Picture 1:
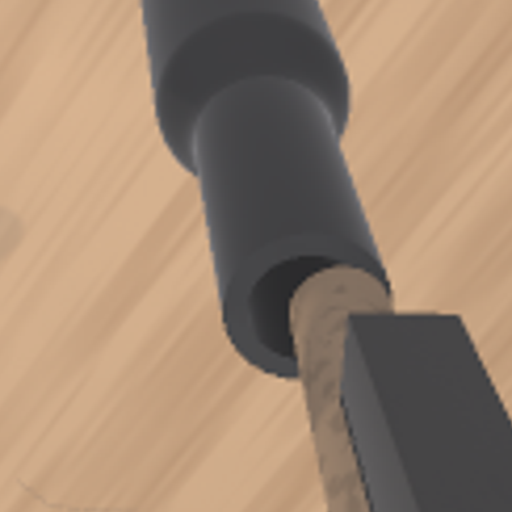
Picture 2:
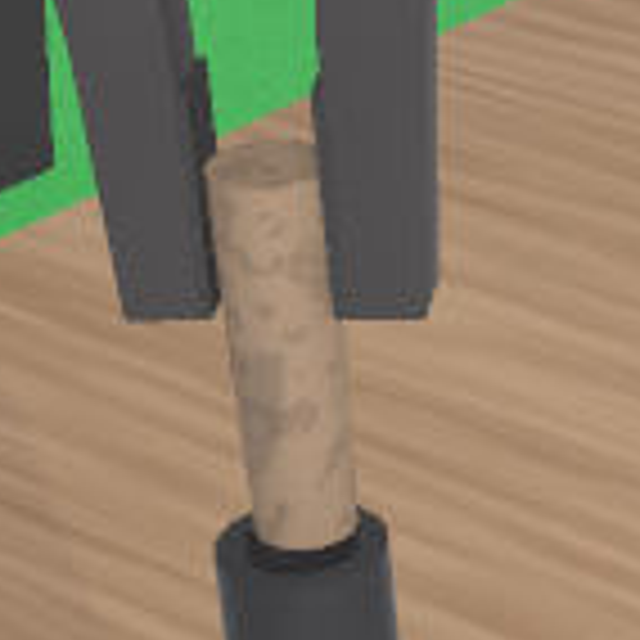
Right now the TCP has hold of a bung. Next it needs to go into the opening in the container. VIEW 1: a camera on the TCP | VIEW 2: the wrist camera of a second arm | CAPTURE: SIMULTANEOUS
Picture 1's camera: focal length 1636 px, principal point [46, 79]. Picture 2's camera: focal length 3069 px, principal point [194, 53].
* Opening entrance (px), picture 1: [307, 308]
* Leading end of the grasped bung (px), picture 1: [339, 310]
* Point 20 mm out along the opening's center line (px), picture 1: [339, 427]
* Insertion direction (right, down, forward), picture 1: [0.01, -0.40, 0.92]
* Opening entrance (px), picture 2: [300, 543]
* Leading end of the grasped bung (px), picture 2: [306, 523]
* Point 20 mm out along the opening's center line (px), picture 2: [279, 356]
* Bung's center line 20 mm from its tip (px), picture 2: [285, 338]
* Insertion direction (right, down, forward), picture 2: [0.11, 0.93, 0.35]
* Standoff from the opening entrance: 0.3 mm
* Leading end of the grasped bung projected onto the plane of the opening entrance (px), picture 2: [306, 526]
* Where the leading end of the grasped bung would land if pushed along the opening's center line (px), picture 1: [339, 308]

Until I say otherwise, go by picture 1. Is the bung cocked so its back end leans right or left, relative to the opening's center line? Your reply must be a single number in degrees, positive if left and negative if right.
0

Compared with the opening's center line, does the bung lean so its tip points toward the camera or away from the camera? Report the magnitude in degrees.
0°

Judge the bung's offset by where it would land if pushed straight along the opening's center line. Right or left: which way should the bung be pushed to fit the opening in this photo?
It should be pushed to the left.

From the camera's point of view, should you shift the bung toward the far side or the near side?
The near side

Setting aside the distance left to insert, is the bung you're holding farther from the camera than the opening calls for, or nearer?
Farther
